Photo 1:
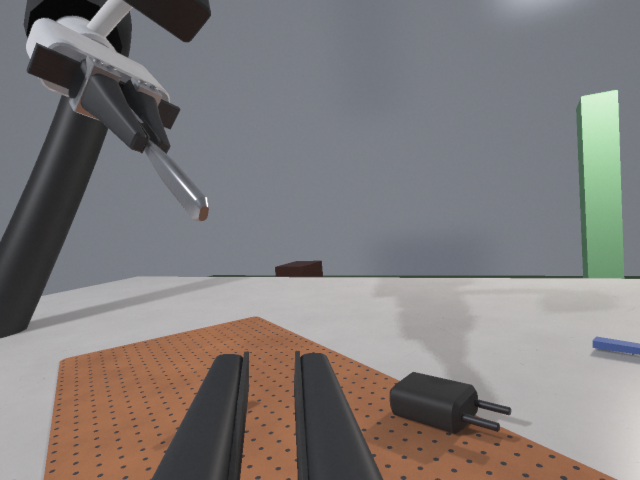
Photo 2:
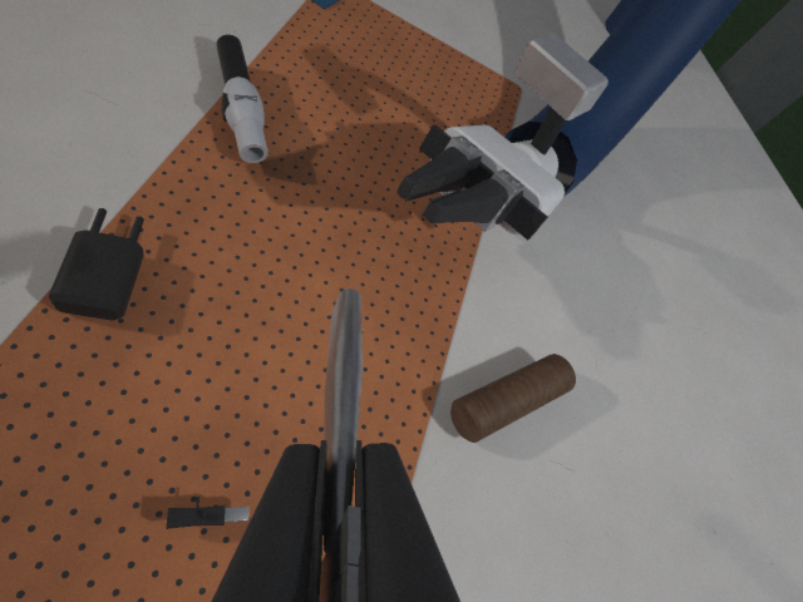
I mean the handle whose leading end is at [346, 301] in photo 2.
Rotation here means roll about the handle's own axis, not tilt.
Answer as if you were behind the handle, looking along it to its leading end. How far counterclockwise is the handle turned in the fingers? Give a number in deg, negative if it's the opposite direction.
-17.8
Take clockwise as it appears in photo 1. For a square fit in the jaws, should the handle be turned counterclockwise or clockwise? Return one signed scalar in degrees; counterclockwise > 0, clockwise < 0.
-17.8
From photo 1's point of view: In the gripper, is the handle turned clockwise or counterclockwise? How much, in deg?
counterclockwise, 17.8°
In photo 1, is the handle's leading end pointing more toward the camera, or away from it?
toward
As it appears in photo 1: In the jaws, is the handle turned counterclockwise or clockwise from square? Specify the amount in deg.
counterclockwise, 17.8°
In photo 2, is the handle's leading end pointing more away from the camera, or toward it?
away
